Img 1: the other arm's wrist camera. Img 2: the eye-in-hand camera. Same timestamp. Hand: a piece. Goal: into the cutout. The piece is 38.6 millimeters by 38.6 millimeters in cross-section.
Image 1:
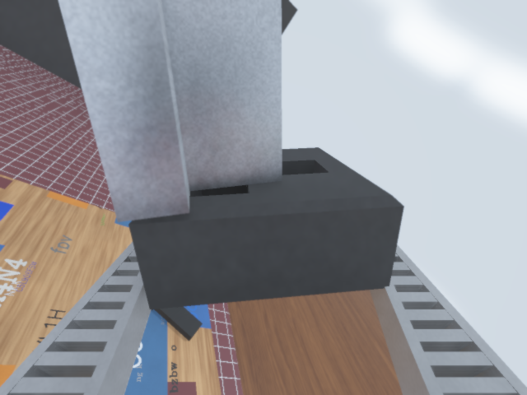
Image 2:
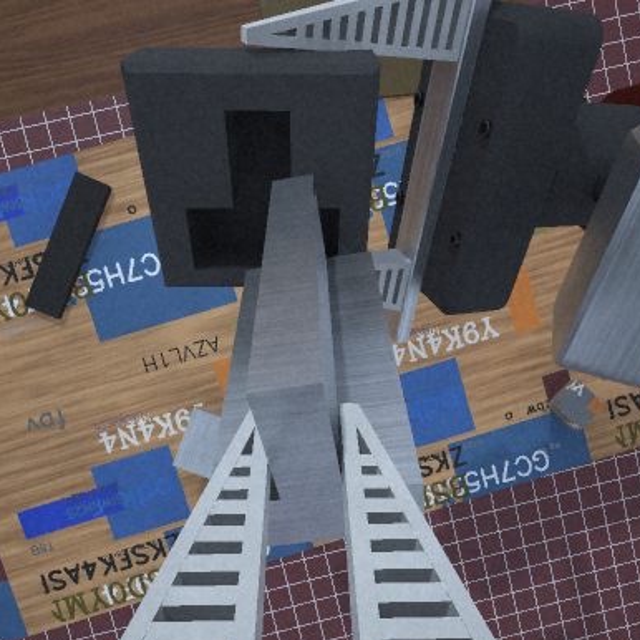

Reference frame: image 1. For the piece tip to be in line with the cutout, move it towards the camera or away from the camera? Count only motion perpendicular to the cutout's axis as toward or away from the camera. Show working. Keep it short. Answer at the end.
Image 1: tip at (210, 182), cutout at (255, 169)
Image 2: tip at (304, 243), cutout at (262, 198)
Let g be the gap along the axis, d the offset away from image 1's camera, and s the offset to the right in image 1
s ≈ -13.8 mm
In image 1 it looks -3.2 mm out along the axis: 0.96 g + 0.26 d + 0.02 s = -3.2
In image 2 it looks 14.5 mm across the axis (right is positive): -0.97 d - 0.25 s = 14.5
Solving: g = 0.0 mm, d = -11.4 mm
So: Away
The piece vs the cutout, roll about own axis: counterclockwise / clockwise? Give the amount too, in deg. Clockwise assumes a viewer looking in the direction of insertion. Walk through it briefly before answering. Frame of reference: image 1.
Across its tip, its midline runs from (136, 190) to (276, 175)
Matched to the cutout, that would run from (139, 186) to (278, 178)
So it's rolled about 10° counterclockwise
So: Counterclockwise, 10 deg
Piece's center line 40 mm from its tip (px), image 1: (191, 12)
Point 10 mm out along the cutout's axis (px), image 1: (254, 138)
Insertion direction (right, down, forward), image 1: [0.03, 0.93, 0.37]
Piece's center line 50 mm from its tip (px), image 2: (305, 338)
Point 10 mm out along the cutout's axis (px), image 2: (260, 211)
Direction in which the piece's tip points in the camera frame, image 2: [-0.02, -0.65, 0.76]
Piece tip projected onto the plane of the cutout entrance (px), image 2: (304, 243)
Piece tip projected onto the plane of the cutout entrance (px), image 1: (210, 182)
